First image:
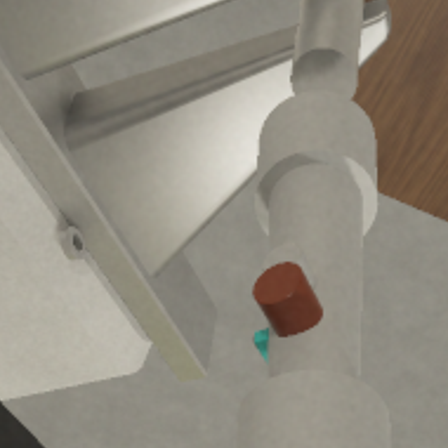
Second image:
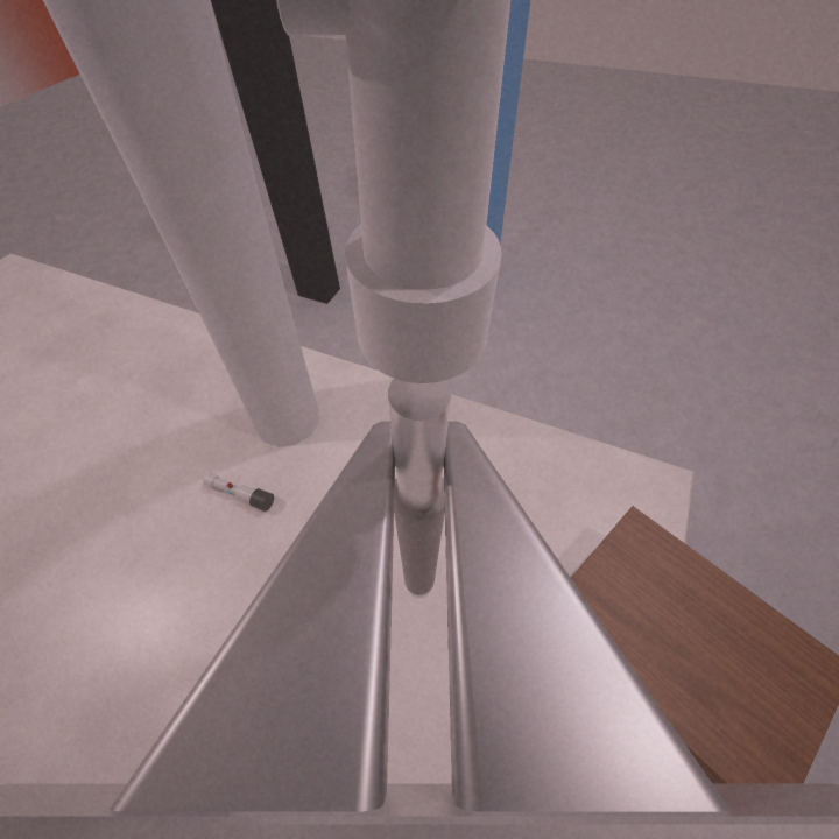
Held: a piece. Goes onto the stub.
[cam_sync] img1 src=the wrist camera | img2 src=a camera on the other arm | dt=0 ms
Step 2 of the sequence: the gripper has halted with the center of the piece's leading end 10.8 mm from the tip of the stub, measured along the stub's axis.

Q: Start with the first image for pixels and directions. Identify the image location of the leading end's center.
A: (317, 144)
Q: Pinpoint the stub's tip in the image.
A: (323, 81)
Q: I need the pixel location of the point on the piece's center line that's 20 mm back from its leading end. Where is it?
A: (315, 274)
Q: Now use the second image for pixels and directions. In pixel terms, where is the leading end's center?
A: (422, 334)
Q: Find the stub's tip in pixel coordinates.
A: (419, 392)
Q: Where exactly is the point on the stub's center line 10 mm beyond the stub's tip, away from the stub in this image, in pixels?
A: (419, 339)
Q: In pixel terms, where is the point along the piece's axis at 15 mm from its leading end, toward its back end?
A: (424, 187)
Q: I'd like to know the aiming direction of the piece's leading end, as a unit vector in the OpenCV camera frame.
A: [0.00, 0.55, 0.84]
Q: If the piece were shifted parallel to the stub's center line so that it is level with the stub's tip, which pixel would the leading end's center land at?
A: (421, 393)
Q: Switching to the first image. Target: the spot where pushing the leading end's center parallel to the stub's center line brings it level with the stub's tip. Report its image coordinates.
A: (324, 83)
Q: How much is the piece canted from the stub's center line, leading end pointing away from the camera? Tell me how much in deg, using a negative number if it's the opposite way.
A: +1.5
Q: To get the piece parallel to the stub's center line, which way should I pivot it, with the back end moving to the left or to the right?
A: Left
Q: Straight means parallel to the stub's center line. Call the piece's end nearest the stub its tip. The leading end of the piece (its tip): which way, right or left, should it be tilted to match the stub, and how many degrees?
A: Right, 3.6°
